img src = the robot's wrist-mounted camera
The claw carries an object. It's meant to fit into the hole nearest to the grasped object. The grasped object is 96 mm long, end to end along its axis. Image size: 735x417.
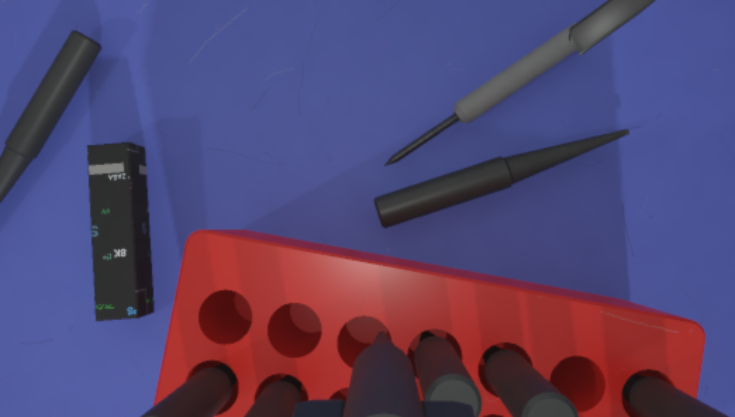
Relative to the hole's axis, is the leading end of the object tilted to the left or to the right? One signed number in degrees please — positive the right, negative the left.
-0.2
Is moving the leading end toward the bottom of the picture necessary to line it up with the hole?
Yes
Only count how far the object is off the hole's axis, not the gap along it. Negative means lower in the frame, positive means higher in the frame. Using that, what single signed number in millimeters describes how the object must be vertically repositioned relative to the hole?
-4.6 mm
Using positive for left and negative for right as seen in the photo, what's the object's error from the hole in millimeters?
-5.1 mm
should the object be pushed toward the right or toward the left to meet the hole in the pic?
toward the left
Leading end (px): (382, 334)
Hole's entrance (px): (364, 343)
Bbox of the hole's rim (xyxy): [336, 315, 391, 371]
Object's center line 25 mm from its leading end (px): (382, 352)
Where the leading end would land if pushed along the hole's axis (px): (382, 327)
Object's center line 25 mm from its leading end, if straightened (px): (381, 352)
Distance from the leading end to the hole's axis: 6.8 mm
